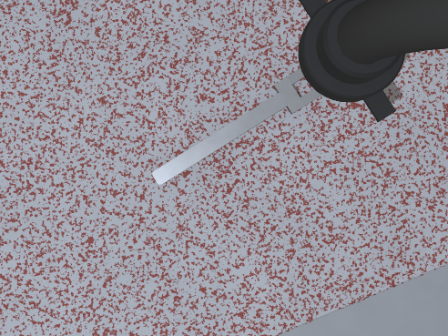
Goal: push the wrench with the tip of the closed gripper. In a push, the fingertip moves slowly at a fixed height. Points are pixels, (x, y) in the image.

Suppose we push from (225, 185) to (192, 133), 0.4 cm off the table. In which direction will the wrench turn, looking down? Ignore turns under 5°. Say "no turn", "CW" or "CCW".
CW

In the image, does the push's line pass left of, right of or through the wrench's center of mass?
Left of it

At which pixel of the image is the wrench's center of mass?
(241, 125)

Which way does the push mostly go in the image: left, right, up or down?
up
